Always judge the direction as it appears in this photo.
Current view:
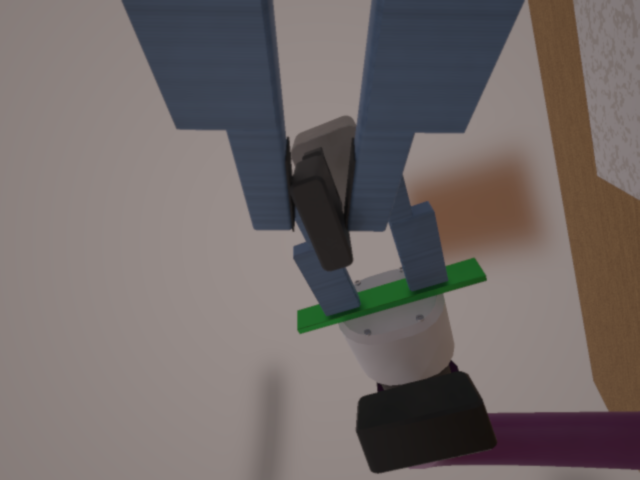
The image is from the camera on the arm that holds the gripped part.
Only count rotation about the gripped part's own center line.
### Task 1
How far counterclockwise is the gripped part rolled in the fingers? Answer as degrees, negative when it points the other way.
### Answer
21
